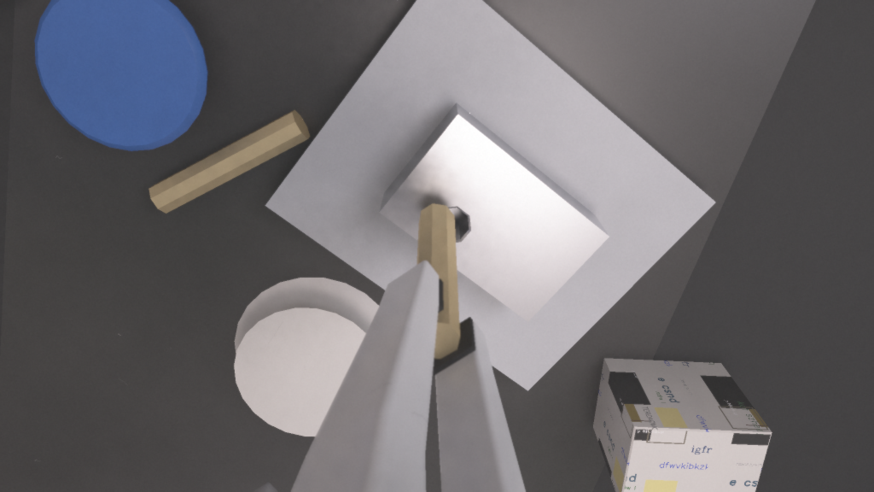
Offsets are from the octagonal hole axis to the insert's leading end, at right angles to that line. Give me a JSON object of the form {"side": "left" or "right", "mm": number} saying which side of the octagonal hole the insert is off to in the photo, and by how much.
{"side": "left", "mm": 5.2}
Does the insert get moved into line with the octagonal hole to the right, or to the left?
right
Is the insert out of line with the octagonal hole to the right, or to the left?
left
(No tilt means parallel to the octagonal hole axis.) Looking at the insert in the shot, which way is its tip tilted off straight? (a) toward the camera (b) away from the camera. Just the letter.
a
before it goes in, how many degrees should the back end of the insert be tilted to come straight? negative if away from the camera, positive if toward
+9°
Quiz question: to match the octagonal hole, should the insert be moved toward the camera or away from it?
Away from it
